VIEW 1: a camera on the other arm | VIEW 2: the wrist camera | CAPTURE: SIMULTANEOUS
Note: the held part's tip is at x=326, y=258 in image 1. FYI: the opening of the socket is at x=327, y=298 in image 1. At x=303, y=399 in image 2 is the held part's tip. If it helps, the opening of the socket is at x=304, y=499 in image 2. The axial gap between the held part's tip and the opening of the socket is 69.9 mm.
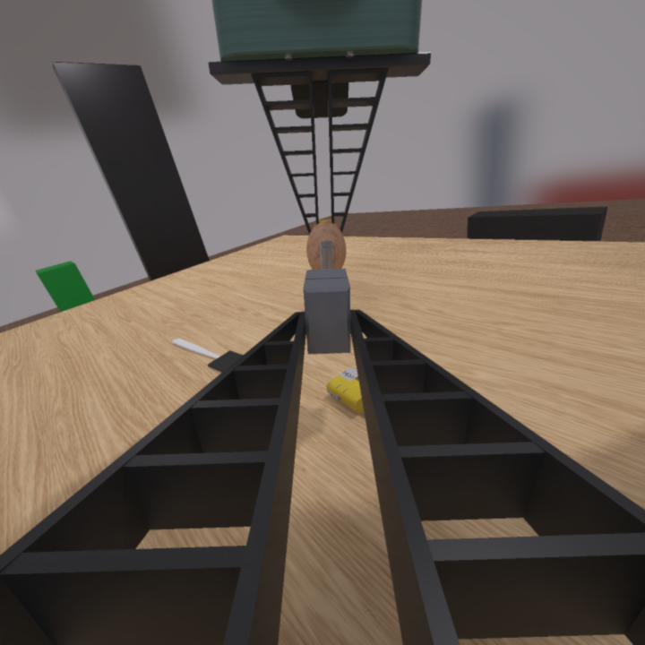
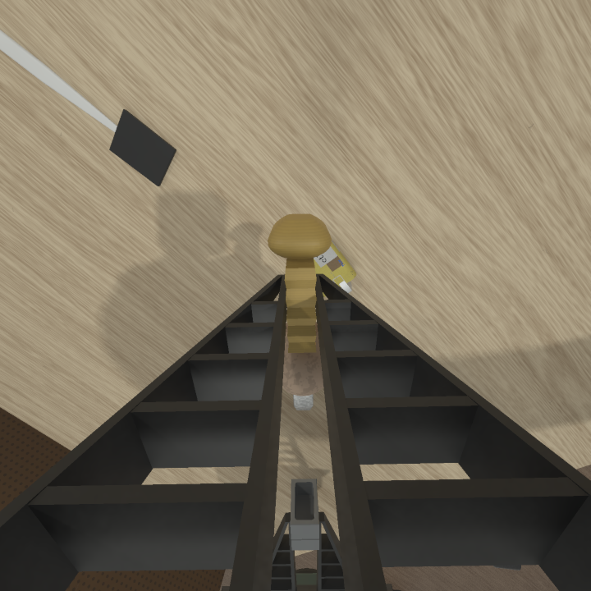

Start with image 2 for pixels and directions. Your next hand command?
It's lined up and straight, so slide it straight in.
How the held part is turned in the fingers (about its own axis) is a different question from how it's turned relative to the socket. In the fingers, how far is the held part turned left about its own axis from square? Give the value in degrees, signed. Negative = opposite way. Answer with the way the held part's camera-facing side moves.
0
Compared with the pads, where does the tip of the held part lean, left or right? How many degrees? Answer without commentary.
0°
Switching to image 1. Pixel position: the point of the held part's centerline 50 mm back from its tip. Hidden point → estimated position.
x=326, y=243
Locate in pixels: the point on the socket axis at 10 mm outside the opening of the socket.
x=326, y=290
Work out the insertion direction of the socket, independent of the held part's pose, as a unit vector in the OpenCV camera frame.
[0.01, 0.40, -0.91]
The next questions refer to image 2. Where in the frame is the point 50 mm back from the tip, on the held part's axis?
x=300, y=292
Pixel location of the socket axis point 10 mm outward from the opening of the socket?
x=304, y=487
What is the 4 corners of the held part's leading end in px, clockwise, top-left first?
x=296, y=389, x=309, y=389, x=310, y=410, x=296, y=410
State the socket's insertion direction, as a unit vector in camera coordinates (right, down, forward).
[0.02, 0.91, 0.41]
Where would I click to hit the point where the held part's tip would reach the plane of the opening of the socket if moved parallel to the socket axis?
x=305, y=500
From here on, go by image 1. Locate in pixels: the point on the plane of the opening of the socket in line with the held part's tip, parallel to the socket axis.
x=328, y=297
